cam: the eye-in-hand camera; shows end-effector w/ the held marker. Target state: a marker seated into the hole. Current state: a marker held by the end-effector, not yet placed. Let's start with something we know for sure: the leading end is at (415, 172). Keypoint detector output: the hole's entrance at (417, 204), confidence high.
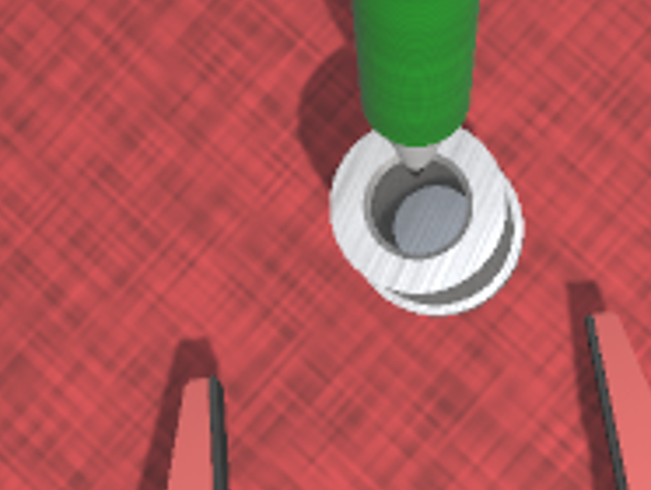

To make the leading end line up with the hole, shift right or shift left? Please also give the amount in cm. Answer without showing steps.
left, 0.11 cm
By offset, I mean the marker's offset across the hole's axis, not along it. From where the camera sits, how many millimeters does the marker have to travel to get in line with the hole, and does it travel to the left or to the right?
1.1 mm, to the left
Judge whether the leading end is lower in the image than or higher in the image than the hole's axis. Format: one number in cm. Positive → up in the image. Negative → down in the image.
0.39
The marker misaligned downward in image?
No
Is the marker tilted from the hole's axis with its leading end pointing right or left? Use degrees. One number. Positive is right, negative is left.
-6
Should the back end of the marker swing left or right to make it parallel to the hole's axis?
left
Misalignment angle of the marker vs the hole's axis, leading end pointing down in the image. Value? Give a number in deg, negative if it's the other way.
12
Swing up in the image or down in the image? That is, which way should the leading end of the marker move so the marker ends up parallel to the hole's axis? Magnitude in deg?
up, 12°
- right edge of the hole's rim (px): (466, 204)
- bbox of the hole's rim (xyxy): [369, 157, 466, 252]
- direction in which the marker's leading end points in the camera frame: [-0.05, 0.31, 0.95]
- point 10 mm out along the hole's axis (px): (412, 197)
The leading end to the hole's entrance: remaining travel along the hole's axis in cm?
Can't tell exactly from nearly end-on: probably 0.80 to 3.50 cm. A side view would settle it.
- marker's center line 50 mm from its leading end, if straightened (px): (378, 118)
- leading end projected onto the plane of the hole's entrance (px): (423, 184)
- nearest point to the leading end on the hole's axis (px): (409, 194)
